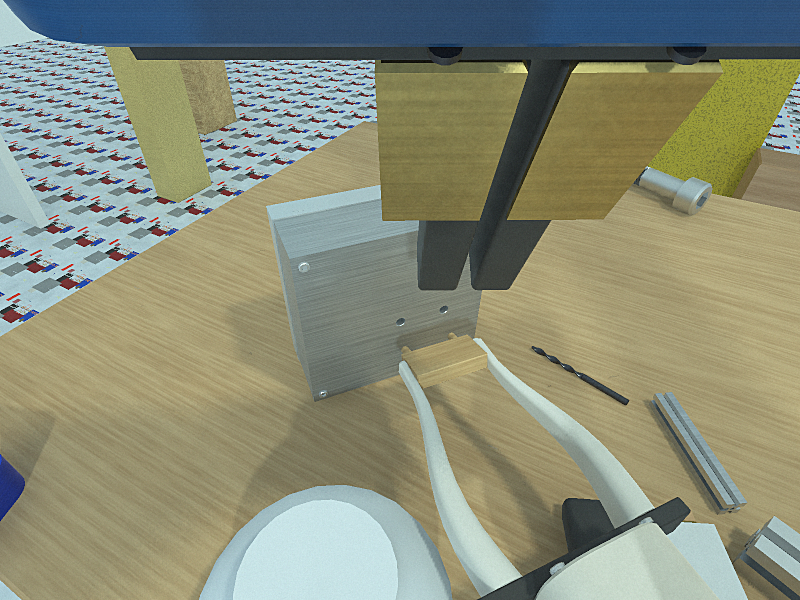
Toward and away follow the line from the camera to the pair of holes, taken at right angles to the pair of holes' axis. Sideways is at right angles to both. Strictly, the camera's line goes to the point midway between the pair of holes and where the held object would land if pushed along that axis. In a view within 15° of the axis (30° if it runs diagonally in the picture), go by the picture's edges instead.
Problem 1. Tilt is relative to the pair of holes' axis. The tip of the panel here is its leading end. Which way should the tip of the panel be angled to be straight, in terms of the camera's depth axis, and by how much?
Toward the camera, 12.9°
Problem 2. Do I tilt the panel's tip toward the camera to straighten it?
Yes.
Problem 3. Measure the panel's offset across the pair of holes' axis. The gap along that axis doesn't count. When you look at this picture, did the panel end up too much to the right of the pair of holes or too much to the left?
left
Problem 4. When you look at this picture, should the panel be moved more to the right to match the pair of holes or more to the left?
right
